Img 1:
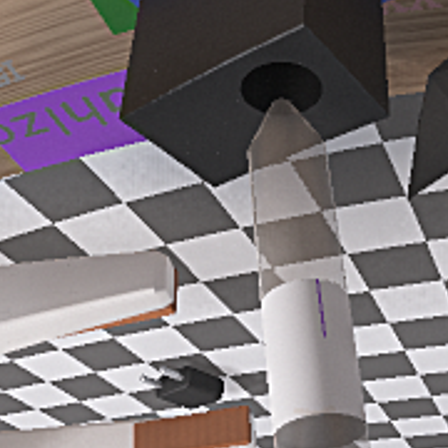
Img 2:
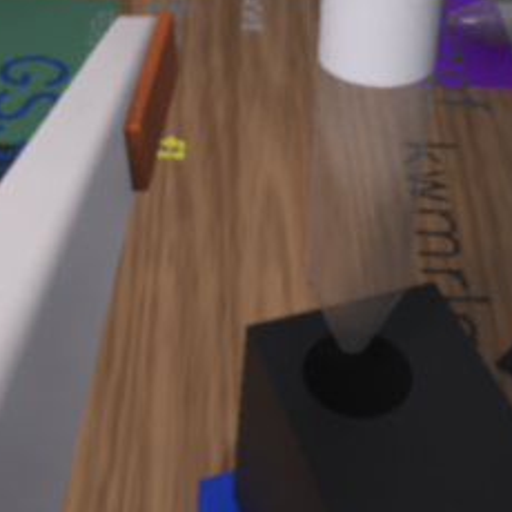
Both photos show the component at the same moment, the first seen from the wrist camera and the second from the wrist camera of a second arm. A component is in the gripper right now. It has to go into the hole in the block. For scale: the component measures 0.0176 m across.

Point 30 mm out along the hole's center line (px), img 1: [278, 185]
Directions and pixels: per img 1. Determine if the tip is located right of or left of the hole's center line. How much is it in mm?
0.0 mm
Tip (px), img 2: [352, 344]
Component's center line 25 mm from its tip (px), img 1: [290, 181]
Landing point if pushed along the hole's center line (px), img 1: [281, 84]
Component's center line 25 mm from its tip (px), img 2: [361, 230]
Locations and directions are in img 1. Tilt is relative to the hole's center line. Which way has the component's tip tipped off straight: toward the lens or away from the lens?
Away from the lens, by 4°.
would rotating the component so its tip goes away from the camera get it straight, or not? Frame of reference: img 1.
no
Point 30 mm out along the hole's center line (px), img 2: [378, 252]
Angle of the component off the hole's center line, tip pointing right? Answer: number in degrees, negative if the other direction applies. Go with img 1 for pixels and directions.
-6
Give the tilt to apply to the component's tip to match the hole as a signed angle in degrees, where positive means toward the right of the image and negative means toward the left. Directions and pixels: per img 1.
+6°
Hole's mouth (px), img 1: [281, 89]
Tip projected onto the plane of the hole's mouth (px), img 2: [348, 370]
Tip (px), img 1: [281, 104]
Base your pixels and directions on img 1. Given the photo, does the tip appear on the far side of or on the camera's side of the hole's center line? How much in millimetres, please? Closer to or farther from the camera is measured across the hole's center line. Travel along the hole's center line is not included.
1.8 mm to the camera's side
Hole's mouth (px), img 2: [357, 372]
